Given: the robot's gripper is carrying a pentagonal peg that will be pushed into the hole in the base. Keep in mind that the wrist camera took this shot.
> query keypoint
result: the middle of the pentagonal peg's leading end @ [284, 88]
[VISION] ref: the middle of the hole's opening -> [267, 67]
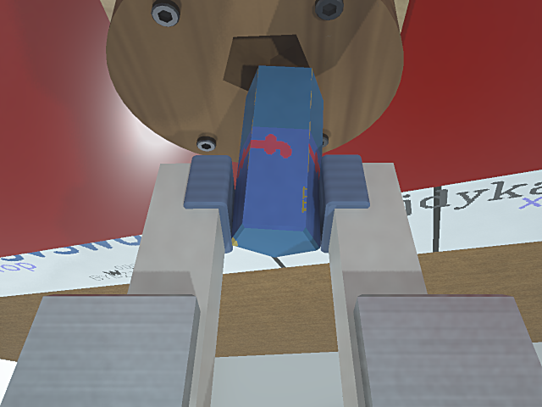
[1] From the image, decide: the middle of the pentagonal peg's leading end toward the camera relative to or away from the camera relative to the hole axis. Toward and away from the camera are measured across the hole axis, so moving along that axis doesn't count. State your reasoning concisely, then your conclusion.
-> Tip at [284, 88], hole at [267, 67]
Gap along the axis ≈ 4.1 mm
Pushed straight in, it lands at [284, 76]
Its miss has a component of 8.8 px away from the camera
Scale that way ≈ 2.9 px/mm
Offset = 8.8 / 2.9 = 3.0 mm
So: Away

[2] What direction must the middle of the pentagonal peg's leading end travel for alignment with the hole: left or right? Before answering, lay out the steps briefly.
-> Tip at [284, 88], hole at [267, 67]
Gap along the axis ≈ 4.1 mm
Pushed straight in, it lands at [284, 76]
Its miss has a component of 17.5 px right
Scale that way ≈ 3.98 px/mm
Offset = 17.5 / 3.98 = 4.4 mm
So: Left

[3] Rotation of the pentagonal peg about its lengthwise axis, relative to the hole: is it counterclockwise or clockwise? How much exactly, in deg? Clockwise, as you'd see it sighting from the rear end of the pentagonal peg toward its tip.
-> Clockwise, 2 deg

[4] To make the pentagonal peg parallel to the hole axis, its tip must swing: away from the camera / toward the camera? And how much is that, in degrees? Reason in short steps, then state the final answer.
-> Tip at [284, 88]
30 mm back along its center line: [277, 196]
If it were straight, that would be at [286, 193]
The difference has a component of 2.9 px away from the camera
At about 2.18 px/mm, that's 2.9 / 2.18 = 1.3 mm
Its rear end leans asin(1.3 / 30) = 2° that way, so its tip points toward the camera
So: Away, 2 deg

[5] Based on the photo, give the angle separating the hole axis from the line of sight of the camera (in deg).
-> 45 deg

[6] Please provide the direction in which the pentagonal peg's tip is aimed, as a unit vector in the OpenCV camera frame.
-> [0.07, -0.90, 0.42]
